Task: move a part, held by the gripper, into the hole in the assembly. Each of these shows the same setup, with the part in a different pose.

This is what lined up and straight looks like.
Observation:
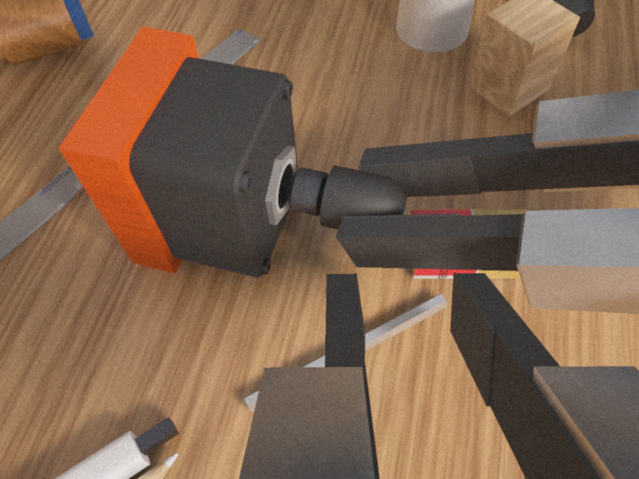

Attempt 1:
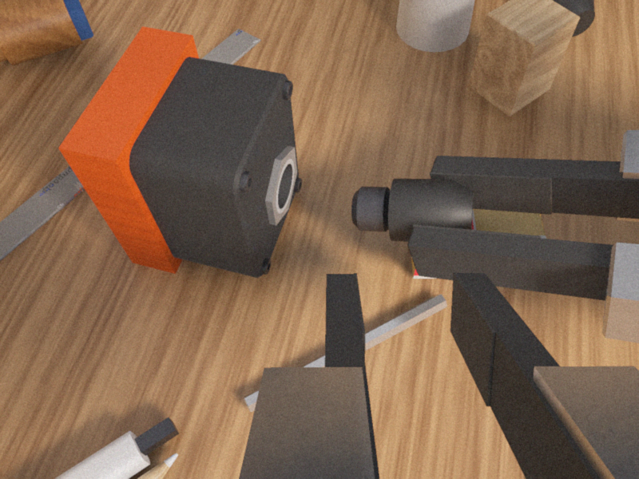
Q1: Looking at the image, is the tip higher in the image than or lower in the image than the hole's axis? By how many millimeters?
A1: lower, 2.4 mm
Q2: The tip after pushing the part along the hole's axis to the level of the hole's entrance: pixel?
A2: (286, 193)
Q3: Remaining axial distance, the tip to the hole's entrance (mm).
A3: 26.1 mm

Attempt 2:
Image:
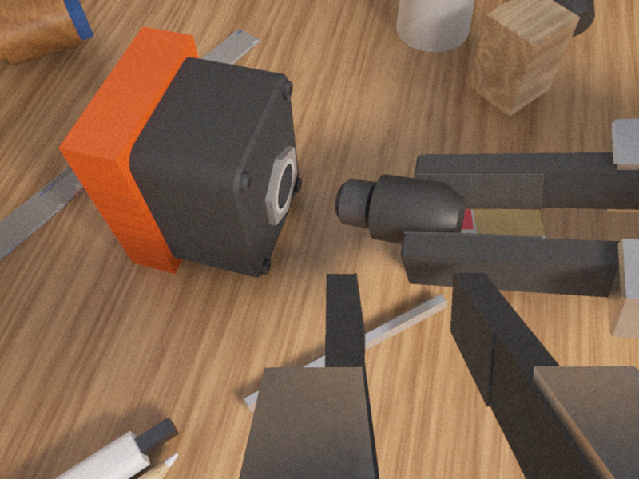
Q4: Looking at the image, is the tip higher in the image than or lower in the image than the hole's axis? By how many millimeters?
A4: lower, 0.6 mm
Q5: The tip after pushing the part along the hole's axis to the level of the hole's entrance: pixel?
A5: (280, 187)
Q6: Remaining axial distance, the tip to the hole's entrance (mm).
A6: 22.1 mm

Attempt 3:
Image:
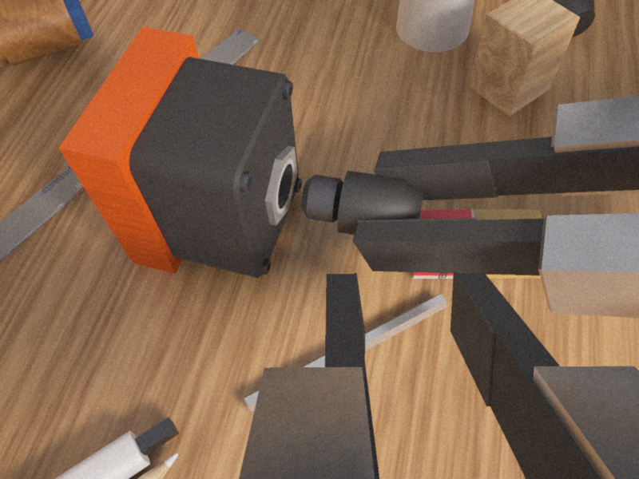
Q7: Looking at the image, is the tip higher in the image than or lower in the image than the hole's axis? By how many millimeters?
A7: lower, 1.8 mm
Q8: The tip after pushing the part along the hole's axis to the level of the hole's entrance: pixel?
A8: (283, 190)
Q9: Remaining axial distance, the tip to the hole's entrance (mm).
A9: 8.2 mm

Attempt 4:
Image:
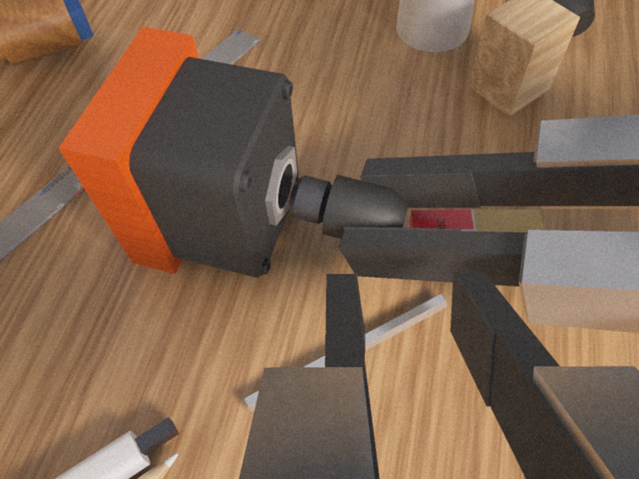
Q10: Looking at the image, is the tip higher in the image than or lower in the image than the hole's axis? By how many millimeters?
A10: lower, 2.4 mm
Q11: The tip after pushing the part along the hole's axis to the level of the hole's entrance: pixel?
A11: (284, 192)
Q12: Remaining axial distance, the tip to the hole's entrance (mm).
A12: 3.4 mm

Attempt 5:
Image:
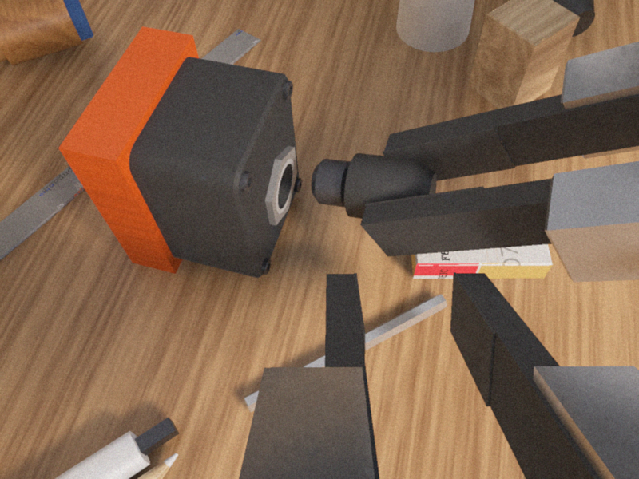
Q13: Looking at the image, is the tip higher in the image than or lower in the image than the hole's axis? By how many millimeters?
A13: higher, 4.4 mm
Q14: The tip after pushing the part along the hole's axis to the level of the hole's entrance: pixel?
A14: (286, 174)
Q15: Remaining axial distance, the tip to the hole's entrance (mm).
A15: 11.4 mm

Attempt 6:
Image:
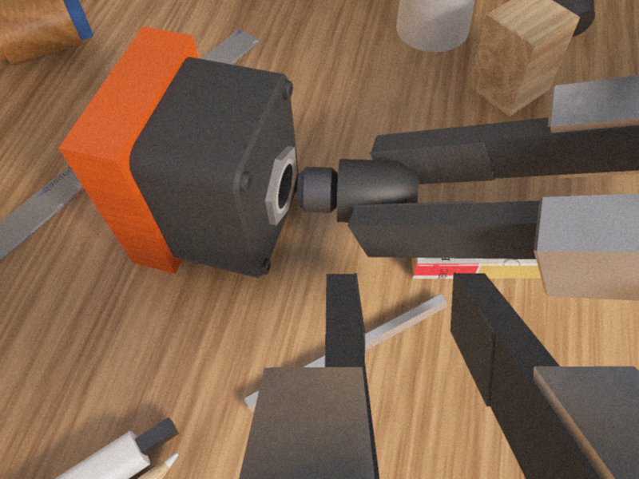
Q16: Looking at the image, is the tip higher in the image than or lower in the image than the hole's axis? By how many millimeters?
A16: 0.0 mm
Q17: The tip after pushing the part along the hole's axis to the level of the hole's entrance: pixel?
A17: (282, 185)
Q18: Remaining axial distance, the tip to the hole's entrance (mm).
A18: 6.2 mm

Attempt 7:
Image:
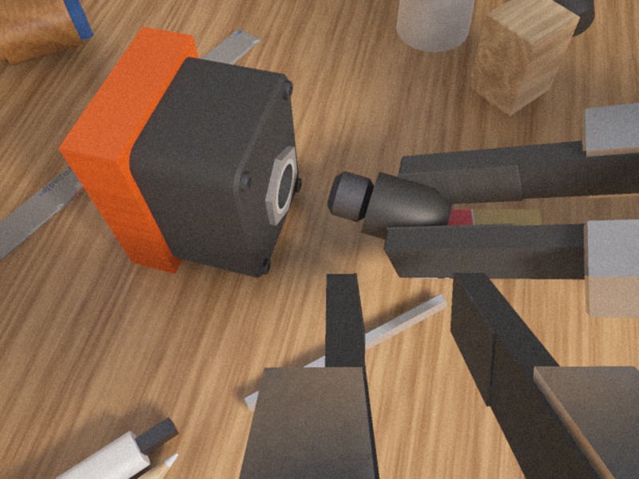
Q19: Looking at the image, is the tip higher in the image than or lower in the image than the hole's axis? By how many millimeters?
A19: higher, 1.9 mm
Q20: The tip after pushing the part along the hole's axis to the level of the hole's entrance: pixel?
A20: (284, 180)
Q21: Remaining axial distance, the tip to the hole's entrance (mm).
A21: 17.6 mm
